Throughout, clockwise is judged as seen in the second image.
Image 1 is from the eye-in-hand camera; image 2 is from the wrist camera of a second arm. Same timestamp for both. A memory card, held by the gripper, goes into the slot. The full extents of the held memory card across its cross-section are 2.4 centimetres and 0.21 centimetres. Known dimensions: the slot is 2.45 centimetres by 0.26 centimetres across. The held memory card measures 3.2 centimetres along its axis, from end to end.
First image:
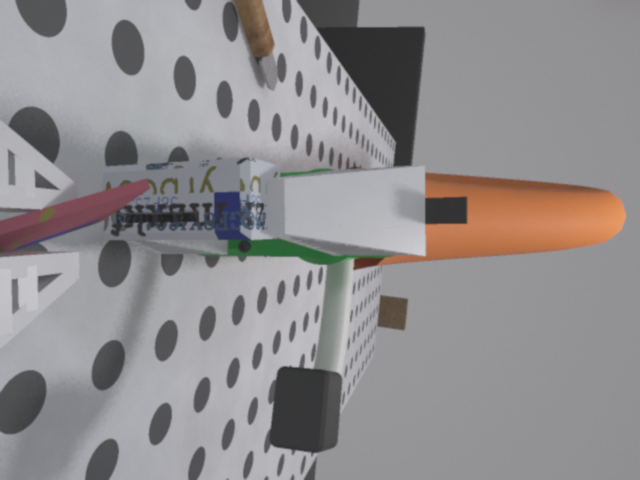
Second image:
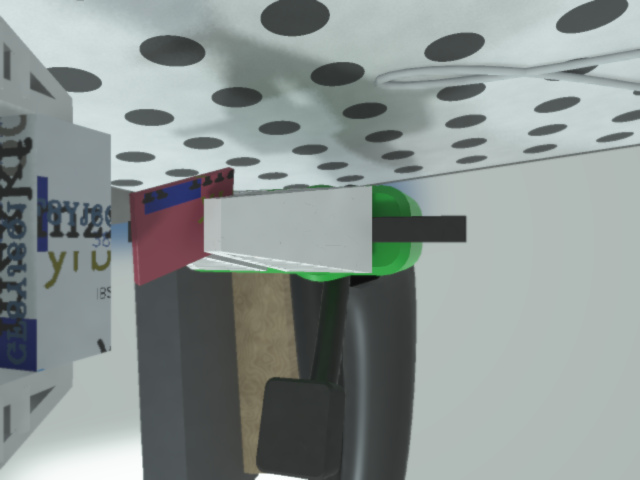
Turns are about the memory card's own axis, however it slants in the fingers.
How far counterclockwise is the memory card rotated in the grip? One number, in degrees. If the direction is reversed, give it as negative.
-16

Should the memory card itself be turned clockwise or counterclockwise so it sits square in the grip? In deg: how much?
16 degrees counterclockwise
